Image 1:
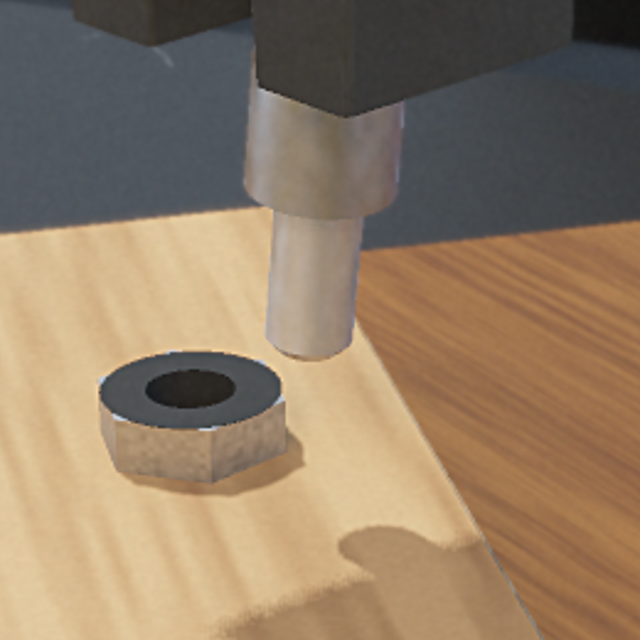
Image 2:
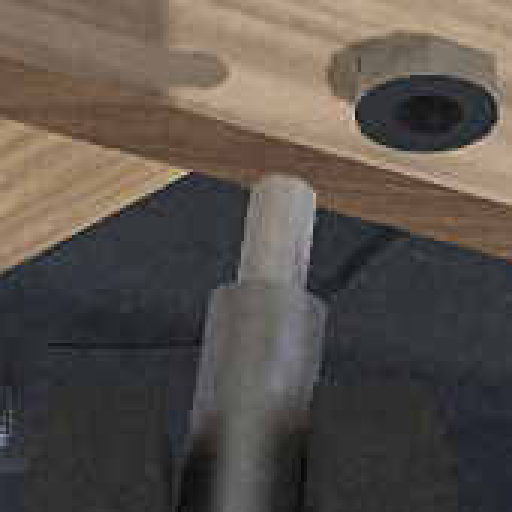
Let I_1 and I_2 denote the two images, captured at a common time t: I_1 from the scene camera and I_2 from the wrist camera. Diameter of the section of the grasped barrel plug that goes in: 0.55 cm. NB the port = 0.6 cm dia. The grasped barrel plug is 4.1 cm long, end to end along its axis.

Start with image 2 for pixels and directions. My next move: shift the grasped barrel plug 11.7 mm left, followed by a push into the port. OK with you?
Not yet. That move goes the wrong way. Tilt the grasped barrel plug's back end 5° right, pivoting on its leading end. Shift the grasped barrel plug 11.7 mm right. Then guide it straight in.
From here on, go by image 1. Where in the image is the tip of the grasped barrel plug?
(307, 347)
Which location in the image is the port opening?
(190, 389)
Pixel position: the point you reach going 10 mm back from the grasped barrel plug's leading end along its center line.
(319, 201)
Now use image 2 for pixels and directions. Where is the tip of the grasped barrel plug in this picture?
(285, 184)
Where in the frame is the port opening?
(426, 115)
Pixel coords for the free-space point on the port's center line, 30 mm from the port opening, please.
(432, 455)
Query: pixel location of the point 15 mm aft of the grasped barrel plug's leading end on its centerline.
(261, 352)
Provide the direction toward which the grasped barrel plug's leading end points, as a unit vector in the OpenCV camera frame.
[0.14, -0.88, 0.46]
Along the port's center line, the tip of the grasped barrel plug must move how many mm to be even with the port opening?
6.8 mm
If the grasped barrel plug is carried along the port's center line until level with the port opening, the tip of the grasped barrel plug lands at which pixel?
(287, 114)
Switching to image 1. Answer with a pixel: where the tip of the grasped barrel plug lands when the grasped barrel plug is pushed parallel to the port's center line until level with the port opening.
(309, 446)
